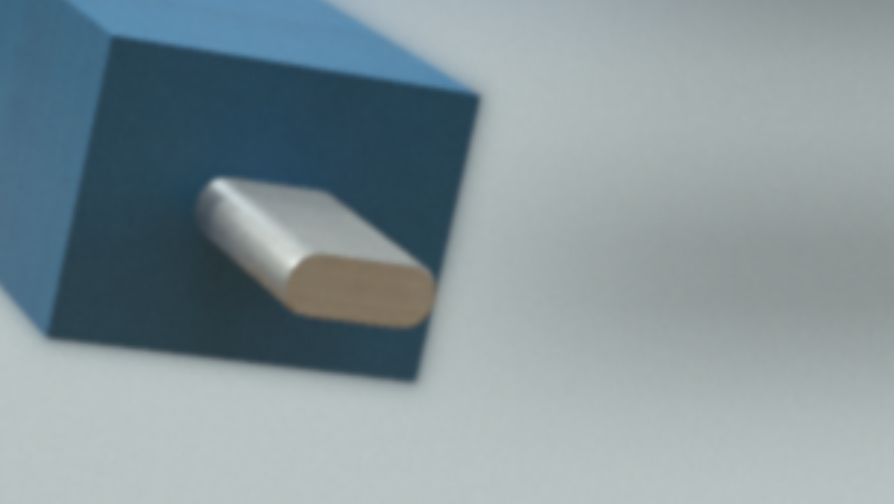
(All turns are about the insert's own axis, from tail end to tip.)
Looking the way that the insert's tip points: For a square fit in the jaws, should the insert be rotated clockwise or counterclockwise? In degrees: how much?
4° clockwise

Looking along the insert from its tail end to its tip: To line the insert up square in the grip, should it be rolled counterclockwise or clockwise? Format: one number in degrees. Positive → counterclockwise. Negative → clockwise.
-4

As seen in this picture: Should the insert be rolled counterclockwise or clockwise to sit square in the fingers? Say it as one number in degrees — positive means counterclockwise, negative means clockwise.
4
